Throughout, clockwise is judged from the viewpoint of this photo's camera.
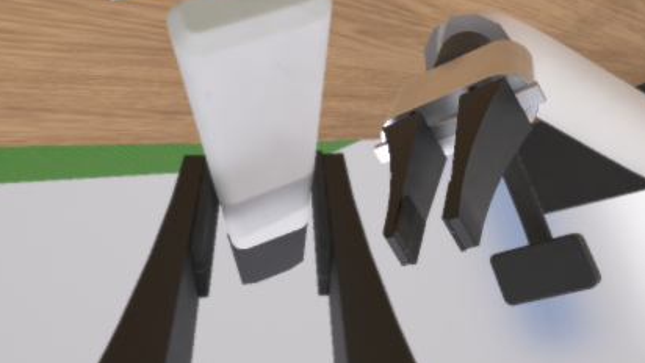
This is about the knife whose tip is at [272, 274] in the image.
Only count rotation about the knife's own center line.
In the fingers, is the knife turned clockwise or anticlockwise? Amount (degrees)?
20° anticlockwise
